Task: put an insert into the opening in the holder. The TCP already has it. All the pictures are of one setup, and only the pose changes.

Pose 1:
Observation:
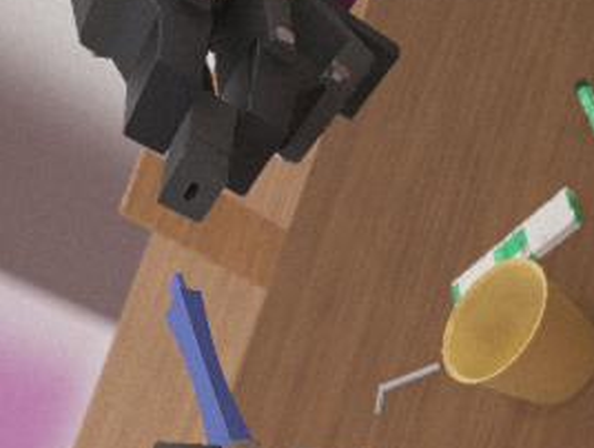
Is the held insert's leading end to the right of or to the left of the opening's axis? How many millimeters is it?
0.0 mm
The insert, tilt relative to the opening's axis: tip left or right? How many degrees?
Left, 20.4 deg

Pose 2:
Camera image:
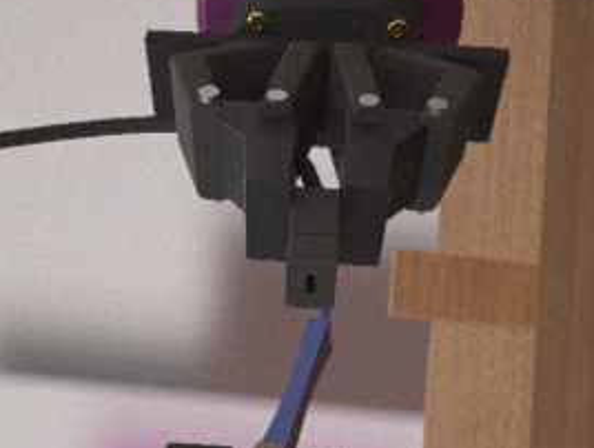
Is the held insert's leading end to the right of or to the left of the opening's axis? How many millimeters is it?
Right, 3.5 mm
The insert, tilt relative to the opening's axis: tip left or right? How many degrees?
Right, 10.3 deg

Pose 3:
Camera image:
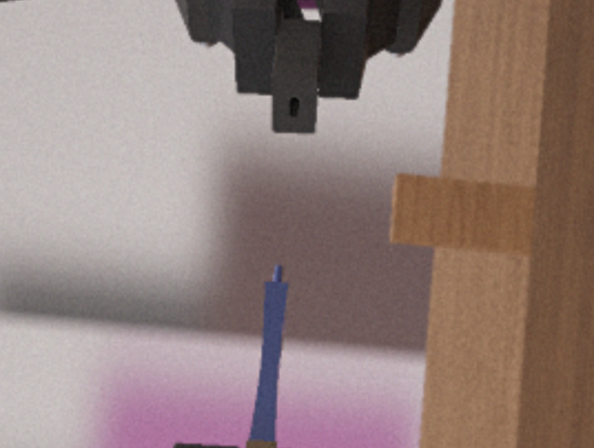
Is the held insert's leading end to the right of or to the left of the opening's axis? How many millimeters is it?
0.0 mm
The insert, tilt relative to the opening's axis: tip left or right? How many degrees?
0.0 deg

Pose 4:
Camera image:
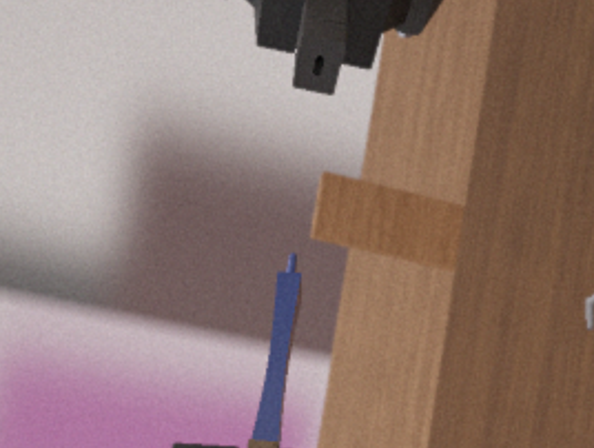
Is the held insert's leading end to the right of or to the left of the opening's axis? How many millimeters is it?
Left, 2.2 mm
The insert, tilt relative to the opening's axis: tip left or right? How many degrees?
Right, 3.0 deg

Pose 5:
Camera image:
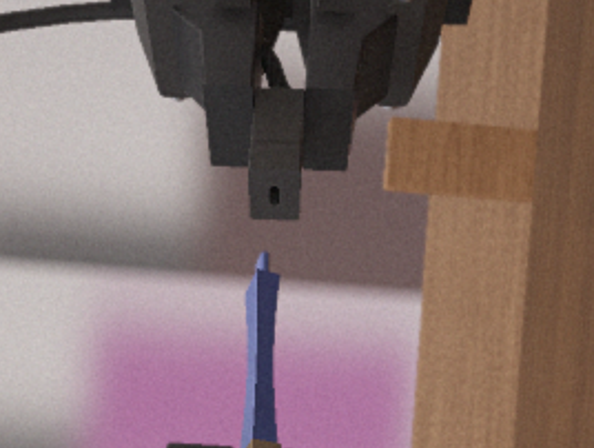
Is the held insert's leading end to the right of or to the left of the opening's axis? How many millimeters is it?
Left, 1.3 mm
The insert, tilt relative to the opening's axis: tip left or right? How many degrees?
Left, 2.2 deg

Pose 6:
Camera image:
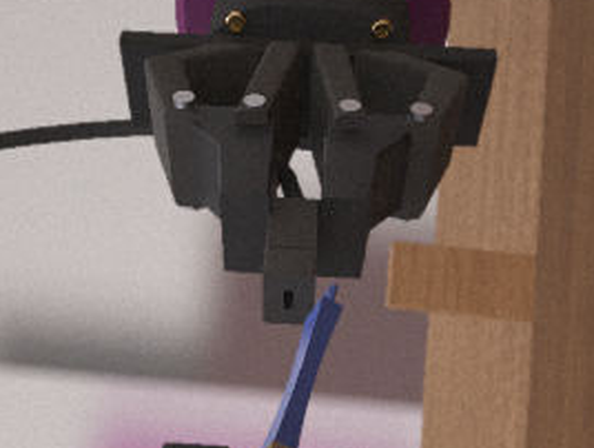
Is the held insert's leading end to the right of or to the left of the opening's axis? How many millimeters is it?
Right, 8.1 mm
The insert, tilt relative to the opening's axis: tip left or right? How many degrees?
Right, 11.4 deg

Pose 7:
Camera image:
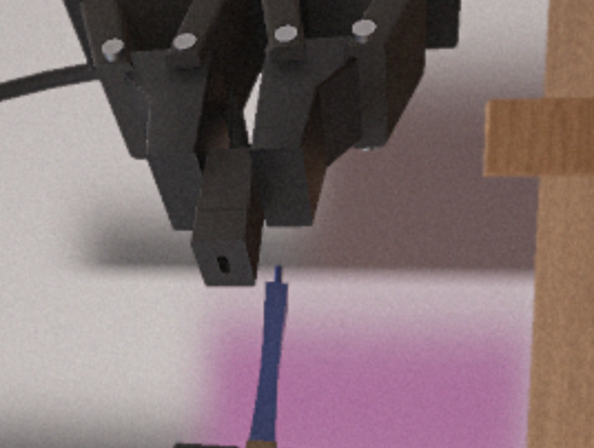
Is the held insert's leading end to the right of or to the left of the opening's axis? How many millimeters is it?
Right, 10.3 mm
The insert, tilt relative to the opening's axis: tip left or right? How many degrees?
Left, 0.6 deg

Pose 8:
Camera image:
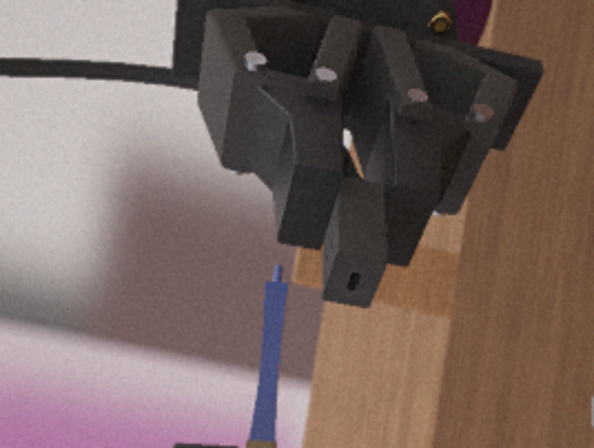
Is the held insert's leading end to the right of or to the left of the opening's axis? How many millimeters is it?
Left, 14.4 mm
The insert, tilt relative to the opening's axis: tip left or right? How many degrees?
Right, 1.0 deg
